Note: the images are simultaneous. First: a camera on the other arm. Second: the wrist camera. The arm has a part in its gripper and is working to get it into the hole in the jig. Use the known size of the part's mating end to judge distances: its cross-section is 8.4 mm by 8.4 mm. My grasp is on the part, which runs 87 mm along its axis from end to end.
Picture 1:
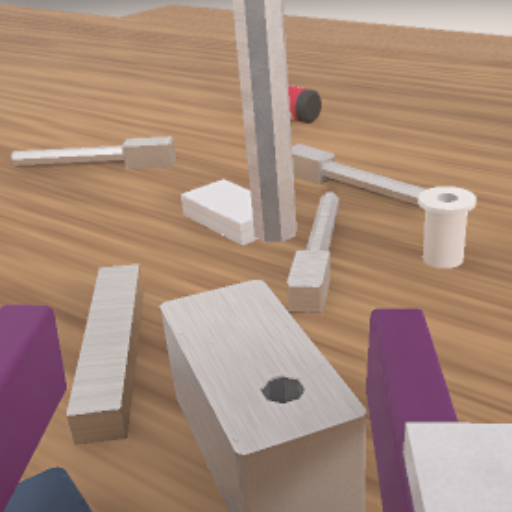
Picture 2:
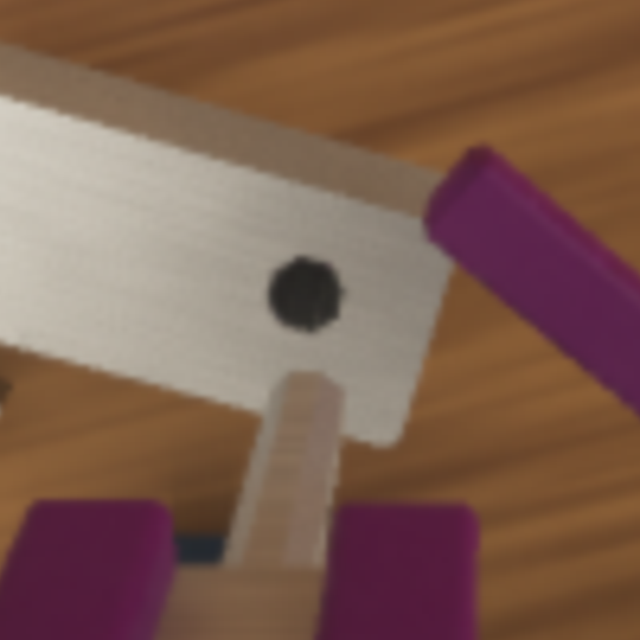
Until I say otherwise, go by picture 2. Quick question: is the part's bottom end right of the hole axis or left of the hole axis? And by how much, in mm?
Right, 2.7 mm
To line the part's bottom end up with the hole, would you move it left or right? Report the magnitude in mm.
Left, 2.7 mm
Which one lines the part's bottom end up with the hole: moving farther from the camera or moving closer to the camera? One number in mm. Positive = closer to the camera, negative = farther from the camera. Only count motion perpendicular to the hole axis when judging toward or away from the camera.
0.3
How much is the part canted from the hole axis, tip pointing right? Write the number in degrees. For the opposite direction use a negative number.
1
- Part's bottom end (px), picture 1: (275, 232)
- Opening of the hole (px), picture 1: (283, 388)
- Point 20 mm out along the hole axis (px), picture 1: (278, 320)
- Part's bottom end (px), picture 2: (307, 406)
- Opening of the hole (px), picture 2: (306, 296)
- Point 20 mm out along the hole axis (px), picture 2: (297, 339)
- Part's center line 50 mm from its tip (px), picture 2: (268, 583)
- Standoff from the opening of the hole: 43.4 mm
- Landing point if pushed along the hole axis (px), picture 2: (325, 302)
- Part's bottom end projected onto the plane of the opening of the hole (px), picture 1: (287, 395)
